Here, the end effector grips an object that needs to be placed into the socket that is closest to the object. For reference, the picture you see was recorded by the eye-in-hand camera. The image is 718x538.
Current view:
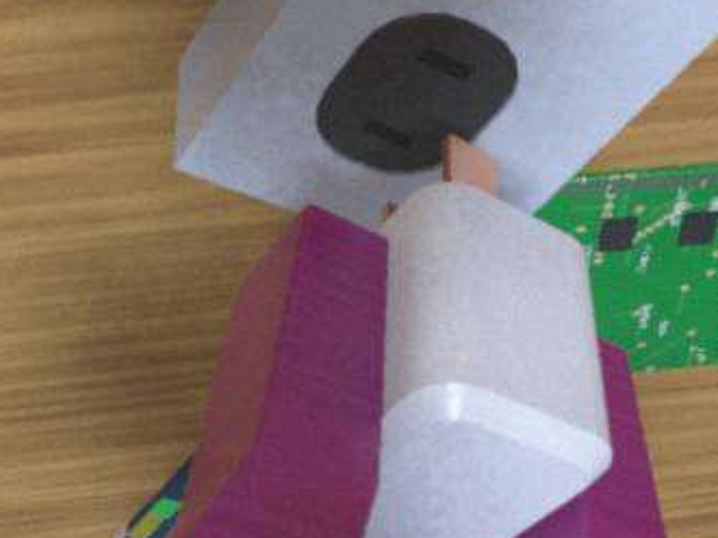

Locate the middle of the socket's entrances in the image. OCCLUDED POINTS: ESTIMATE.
(416,100)
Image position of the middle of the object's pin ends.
(437,181)
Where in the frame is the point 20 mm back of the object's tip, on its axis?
(437,311)
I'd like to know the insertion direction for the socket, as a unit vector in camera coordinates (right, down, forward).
[-0.11, -0.77, 0.62]
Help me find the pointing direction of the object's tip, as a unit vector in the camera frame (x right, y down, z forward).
[0.00, -0.74, 0.68]
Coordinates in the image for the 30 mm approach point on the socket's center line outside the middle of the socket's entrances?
(443,296)
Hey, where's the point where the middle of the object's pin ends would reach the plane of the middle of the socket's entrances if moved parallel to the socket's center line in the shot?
(428,119)
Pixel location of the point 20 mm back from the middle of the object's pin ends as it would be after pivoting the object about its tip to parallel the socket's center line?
(457,318)
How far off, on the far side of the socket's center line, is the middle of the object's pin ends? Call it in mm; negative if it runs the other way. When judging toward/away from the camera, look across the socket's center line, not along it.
3.5
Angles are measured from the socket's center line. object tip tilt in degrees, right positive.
6
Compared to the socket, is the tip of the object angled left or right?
Right.
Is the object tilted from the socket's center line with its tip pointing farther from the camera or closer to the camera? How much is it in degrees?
4° farther
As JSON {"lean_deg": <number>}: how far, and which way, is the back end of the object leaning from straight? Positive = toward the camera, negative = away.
{"lean_deg": 4}
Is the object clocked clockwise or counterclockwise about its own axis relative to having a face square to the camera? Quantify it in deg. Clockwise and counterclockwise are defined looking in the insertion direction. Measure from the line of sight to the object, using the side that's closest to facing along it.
35° clockwise
